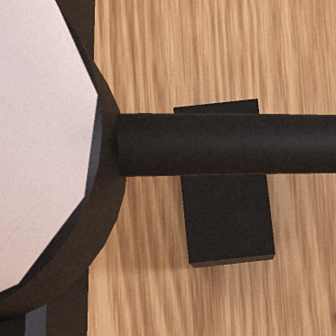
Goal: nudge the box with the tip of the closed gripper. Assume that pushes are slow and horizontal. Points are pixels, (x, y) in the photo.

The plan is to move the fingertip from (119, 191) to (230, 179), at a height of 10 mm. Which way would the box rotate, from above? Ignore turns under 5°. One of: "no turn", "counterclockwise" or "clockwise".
clockwise
